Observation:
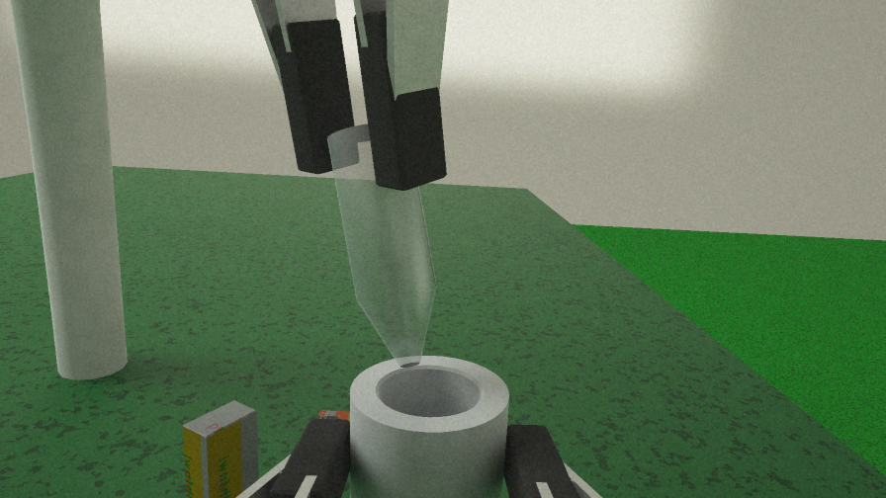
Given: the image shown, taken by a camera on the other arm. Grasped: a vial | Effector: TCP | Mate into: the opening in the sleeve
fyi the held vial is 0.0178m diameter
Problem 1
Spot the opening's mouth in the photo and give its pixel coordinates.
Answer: (429, 388)
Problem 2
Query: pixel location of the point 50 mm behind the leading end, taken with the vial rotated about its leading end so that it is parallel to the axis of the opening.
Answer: (415, 132)
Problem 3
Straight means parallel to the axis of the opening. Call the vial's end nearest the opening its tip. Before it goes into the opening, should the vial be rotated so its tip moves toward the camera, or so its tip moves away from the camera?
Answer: It should be rotated so its tip moves away from the camera.
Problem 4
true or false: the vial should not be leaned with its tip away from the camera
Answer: false
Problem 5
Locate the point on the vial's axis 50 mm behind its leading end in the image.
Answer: (369, 140)
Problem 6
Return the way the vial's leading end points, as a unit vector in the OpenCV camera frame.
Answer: [0.18, 0.98, 0.00]
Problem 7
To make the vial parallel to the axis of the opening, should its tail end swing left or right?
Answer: right
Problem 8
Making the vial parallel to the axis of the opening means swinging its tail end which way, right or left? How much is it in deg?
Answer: right, 11.9°
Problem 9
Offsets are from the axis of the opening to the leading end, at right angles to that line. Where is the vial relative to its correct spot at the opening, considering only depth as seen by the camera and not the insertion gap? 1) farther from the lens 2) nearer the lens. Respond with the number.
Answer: 1
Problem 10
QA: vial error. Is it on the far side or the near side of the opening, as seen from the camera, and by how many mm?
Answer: Far side, 5 mm
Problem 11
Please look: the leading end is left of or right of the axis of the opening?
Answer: left
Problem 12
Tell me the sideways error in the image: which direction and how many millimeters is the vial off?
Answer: Left, 4 mm
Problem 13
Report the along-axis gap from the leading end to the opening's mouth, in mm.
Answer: 3 mm
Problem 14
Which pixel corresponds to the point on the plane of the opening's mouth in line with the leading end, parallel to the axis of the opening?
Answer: (409, 378)
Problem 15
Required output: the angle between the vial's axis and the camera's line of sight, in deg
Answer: 79.2°
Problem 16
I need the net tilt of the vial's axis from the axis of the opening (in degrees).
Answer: 18.5°
